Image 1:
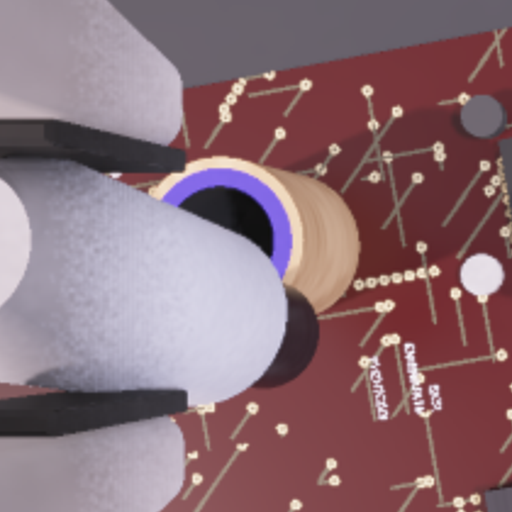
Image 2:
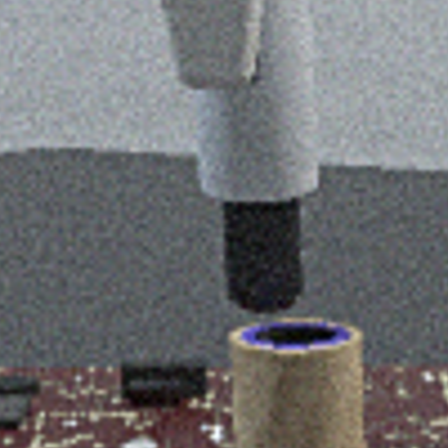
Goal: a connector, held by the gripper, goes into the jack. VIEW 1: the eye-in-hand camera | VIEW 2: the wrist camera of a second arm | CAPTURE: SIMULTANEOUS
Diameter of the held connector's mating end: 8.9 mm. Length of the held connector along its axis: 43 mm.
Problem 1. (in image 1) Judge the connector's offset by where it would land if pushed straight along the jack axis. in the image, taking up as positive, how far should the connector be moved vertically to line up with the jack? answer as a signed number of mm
+8 mm
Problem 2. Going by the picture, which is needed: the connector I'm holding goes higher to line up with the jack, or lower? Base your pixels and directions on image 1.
higher
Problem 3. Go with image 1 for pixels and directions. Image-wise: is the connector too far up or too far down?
Too far down
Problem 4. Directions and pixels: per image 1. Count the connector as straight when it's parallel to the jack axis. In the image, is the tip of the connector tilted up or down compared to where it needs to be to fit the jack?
down
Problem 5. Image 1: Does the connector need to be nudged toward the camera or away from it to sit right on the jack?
Away from it
